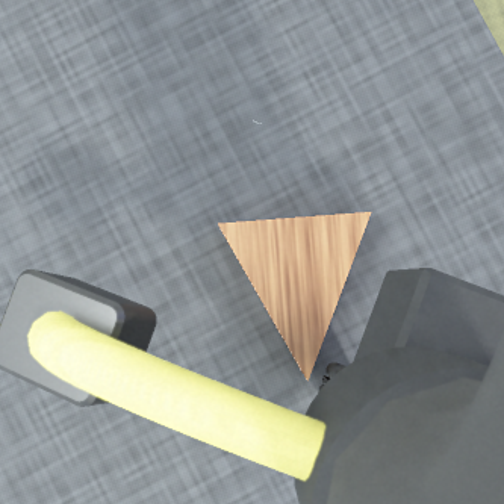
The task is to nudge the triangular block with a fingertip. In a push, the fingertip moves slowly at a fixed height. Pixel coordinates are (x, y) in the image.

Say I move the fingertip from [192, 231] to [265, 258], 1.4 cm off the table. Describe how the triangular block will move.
It slides, and turns clockwise by about 25° (seen from above).
